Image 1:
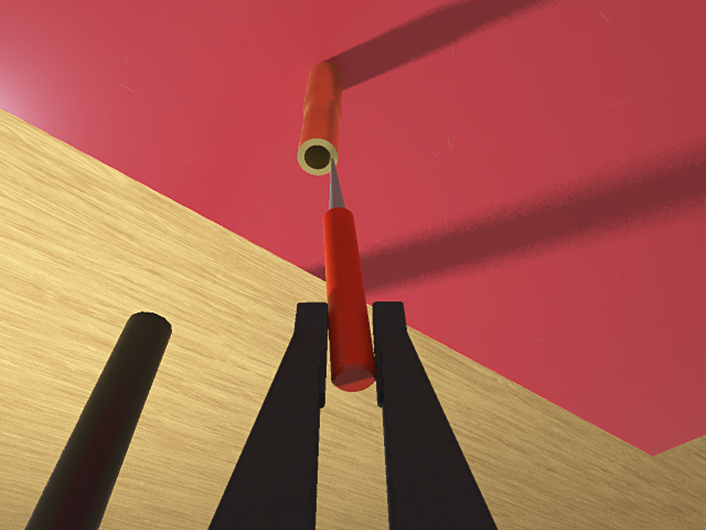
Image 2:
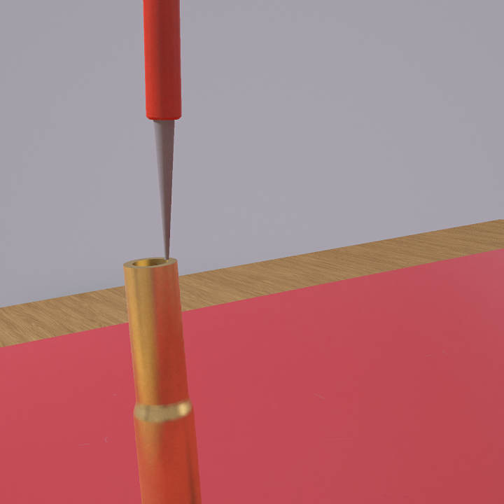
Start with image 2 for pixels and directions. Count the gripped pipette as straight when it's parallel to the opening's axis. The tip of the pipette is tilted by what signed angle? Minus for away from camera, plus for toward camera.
-2°
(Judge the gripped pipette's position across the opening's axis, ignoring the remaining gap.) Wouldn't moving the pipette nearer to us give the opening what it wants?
No
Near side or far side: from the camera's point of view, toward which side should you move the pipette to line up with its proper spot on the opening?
Far side
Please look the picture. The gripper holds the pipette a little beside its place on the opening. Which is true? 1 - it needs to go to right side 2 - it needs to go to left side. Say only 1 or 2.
2
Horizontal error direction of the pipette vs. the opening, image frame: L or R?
R
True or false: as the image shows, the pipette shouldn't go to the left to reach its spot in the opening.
False
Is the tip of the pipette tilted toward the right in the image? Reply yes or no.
no
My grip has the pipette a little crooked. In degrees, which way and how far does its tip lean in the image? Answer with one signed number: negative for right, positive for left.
4°
